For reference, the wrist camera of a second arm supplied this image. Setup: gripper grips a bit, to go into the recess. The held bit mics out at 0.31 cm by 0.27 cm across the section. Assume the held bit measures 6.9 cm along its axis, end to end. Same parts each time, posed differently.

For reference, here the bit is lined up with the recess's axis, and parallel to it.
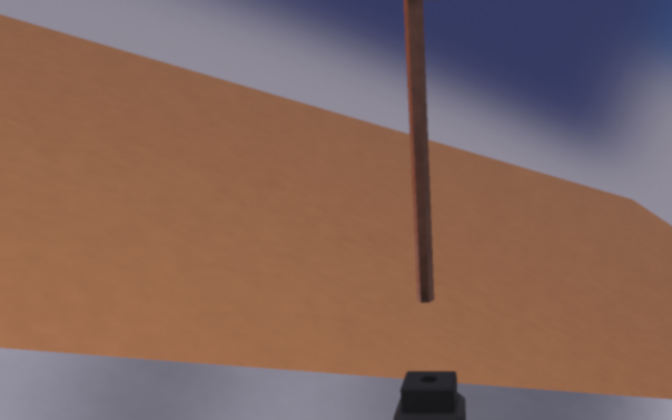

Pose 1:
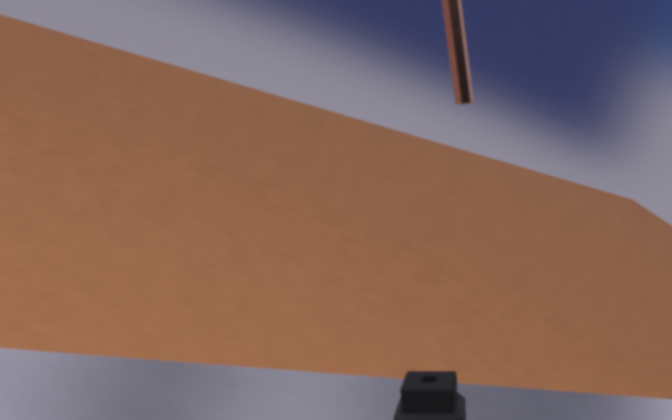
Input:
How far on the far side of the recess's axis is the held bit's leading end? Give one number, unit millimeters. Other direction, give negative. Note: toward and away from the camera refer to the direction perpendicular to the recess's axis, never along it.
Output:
-1
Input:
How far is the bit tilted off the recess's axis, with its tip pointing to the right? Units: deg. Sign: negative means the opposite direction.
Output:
6
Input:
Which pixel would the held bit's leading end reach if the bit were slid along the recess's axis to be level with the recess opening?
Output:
(471, 379)

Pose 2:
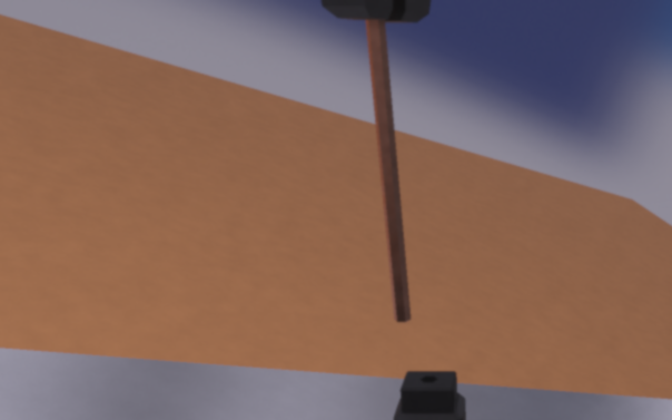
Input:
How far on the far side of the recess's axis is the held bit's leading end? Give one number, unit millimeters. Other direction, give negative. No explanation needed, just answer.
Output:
0
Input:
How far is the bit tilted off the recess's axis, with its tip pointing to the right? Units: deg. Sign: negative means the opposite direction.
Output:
2
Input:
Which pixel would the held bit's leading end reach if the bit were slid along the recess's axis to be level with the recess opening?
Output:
(405, 381)

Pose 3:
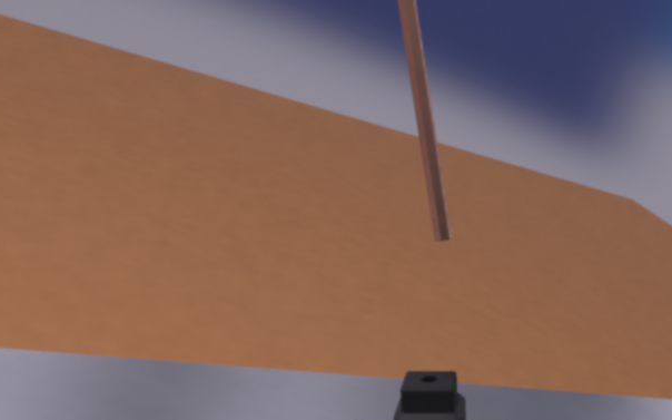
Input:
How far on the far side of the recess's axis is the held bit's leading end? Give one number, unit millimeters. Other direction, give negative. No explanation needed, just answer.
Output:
-1
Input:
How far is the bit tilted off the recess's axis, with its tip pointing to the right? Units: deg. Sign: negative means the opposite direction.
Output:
7
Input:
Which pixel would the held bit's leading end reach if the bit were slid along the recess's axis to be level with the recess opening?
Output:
(447, 379)

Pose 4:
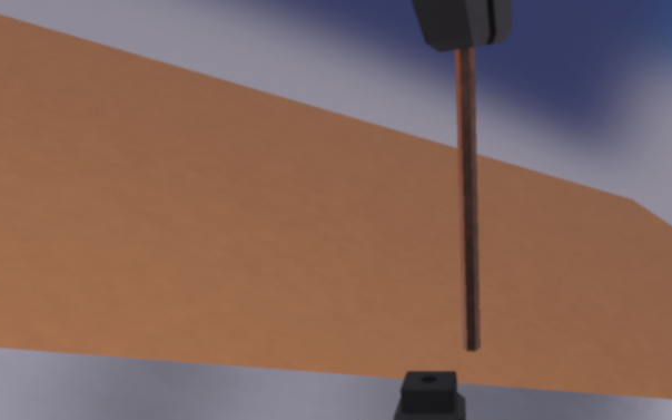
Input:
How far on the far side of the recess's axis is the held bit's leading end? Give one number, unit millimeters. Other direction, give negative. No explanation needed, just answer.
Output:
-6
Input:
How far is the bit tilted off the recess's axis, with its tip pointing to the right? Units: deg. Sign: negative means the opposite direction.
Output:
0
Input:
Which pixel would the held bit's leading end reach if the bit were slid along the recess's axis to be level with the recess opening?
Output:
(472, 390)
